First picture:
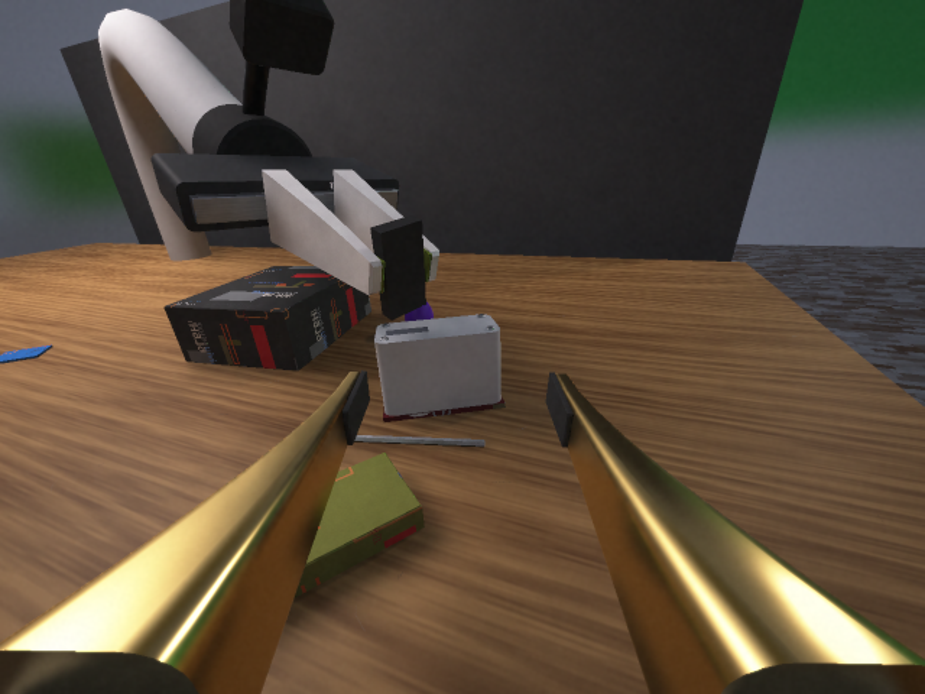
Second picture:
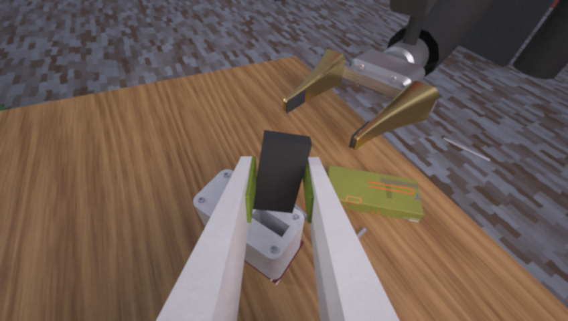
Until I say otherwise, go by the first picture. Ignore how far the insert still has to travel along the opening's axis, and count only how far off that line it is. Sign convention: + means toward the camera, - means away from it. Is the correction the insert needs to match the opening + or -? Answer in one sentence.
The correction is -.
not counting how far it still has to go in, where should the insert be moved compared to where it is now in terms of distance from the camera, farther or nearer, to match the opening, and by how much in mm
farther, 3.6 mm
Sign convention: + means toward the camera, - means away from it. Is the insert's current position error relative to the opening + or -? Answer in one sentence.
The error is +.
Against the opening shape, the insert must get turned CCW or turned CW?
CW
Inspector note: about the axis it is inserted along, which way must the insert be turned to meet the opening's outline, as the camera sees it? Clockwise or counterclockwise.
clockwise
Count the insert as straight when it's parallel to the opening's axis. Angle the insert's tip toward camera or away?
toward
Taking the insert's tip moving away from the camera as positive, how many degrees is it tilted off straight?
18.8°
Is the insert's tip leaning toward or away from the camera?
It's leaning away from the camera.
